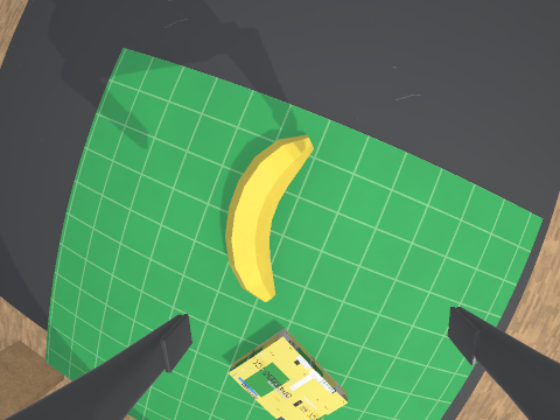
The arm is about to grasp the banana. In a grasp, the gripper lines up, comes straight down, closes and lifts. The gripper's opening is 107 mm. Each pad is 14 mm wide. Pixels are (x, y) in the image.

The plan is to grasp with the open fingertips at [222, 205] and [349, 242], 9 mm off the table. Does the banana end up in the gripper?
Yes.
